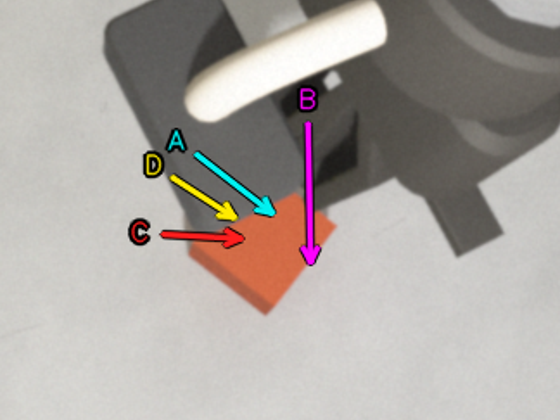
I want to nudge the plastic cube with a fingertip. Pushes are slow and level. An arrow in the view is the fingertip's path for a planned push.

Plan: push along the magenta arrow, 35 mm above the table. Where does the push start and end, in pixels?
From [308, 123] to [310, 262]

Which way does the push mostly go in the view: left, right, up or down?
down

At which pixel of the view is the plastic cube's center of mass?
[260, 241]

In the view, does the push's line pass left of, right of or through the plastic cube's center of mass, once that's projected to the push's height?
Right of it

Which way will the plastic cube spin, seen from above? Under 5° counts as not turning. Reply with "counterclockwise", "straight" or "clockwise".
clockwise
